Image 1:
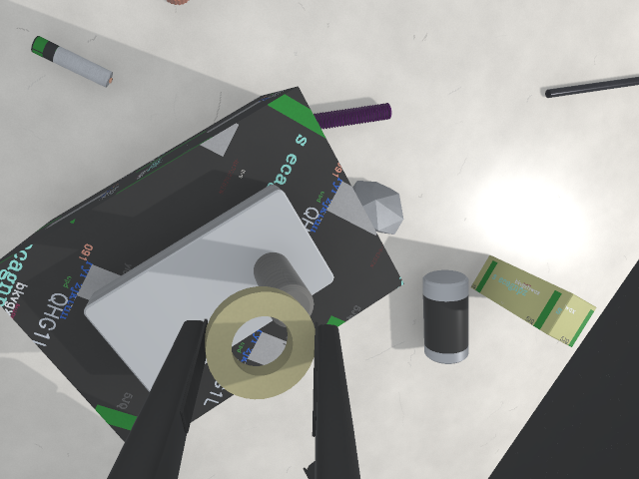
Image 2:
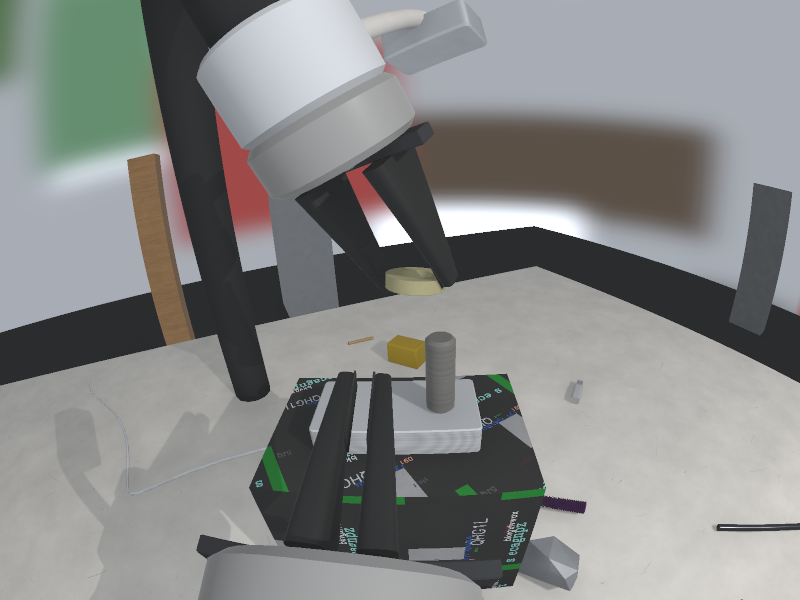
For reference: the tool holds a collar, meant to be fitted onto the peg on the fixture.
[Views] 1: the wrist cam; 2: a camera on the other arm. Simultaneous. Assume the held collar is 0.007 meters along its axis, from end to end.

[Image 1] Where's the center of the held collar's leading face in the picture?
(258, 338)

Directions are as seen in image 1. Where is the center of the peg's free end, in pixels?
(292, 308)

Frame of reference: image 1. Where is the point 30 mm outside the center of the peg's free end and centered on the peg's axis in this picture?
(312, 345)

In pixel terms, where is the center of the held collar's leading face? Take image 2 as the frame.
(415, 287)

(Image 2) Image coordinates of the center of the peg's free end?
(440, 336)

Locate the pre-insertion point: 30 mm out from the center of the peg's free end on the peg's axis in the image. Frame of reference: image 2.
(439, 283)

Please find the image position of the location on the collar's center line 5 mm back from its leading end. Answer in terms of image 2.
(415, 278)

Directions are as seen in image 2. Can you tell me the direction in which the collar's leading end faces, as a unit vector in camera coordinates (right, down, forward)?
[-0.04, 0.95, 0.32]

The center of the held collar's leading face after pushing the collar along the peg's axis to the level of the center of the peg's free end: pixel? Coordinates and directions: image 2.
(417, 329)

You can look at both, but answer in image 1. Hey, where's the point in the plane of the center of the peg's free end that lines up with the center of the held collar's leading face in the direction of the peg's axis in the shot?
(249, 307)

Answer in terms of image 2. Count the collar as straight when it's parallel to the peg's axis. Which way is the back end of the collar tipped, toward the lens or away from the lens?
Away from the lens

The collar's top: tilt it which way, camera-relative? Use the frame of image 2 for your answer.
Toward the camera.

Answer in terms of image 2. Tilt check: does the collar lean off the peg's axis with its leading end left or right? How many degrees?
left, 4°

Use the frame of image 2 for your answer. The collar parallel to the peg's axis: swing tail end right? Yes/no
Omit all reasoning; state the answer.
no

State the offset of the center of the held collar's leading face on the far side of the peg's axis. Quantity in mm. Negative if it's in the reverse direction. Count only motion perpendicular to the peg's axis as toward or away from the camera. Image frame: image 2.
9.0

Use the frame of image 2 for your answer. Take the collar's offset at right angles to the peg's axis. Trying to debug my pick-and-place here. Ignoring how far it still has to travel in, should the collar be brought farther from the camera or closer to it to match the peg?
Closer

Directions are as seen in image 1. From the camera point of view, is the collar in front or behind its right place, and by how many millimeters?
In front, 7.0 mm

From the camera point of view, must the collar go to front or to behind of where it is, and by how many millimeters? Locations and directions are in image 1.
To behind, 7.0 mm
